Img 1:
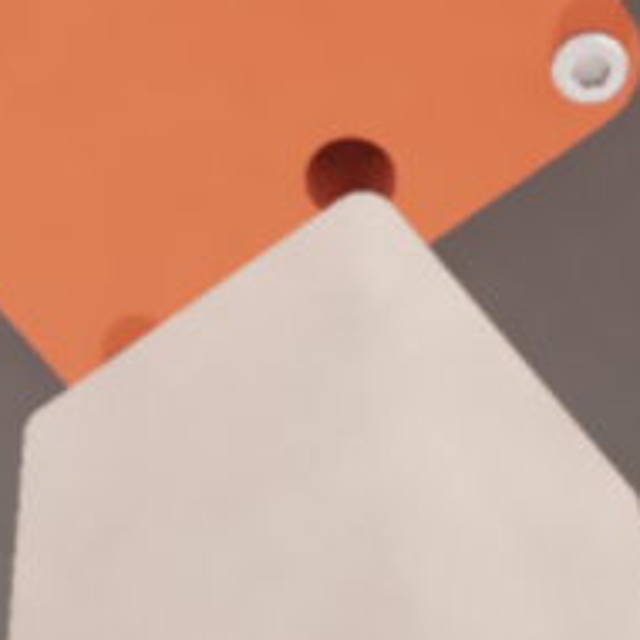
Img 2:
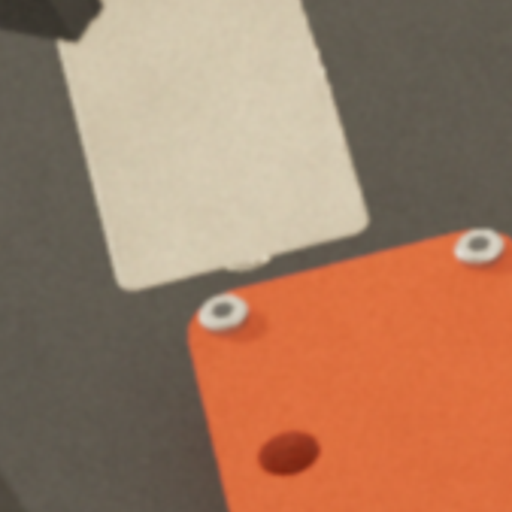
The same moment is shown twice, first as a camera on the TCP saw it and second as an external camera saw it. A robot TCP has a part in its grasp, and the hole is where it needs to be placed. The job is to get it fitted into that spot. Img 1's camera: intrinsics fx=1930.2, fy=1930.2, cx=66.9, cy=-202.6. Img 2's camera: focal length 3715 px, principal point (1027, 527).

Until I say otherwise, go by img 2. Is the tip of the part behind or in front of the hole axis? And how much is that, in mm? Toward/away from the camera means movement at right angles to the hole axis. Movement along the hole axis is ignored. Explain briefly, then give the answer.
Img 2: leading end at (245, 250), hole at (289, 453)
Img 1: leading end at (323, 379), hole at (350, 179)
Let g be the gap along the axis, d the offset away from img 2's camera, and s the offset to the right in img 2
s ≈ 2.0 mm
In img 2 it looks 26.3 mm out along the axis: 0.72 g + 0.7 d = 26.3
In img 1 it looks -3.6 mm across the axis (right is positive): -0.84 d - 0.55 s = -3.6
Solving: g = 33.6 mm, d = 3.0 mm
Answer: 3.0 mm behind
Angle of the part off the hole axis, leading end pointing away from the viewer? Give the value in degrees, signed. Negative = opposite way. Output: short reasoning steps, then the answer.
Leading end at (245, 250)
30 mm back along its center line: (193, 70)
If it were straight, that would be at (193, 71)
The difference has a component of 0.2 px away from the viewer
At about 5.17 px/mm, that's 0.2 / 5.17 = 0.0 mm
Its tail end leans asin(0.0 / 30) = 0° that way
Answer: 0
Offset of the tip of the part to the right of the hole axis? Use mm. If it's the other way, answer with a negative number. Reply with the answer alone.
2.0
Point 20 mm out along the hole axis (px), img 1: (362, 286)
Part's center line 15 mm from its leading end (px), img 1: (330, 499)
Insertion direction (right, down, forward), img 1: [0.09, -0.24, 0.97]
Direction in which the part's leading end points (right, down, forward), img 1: [0.10, -0.25, 0.96]
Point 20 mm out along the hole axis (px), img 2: (257, 347)
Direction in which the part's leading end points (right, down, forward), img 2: [0.06, 0.68, 0.73]
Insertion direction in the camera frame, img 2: [0.06, 0.67, 0.74]
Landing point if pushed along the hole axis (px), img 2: (299, 434)
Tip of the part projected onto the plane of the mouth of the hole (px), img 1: (310, 182)
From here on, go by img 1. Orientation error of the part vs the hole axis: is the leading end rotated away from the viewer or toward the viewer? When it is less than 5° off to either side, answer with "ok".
ok
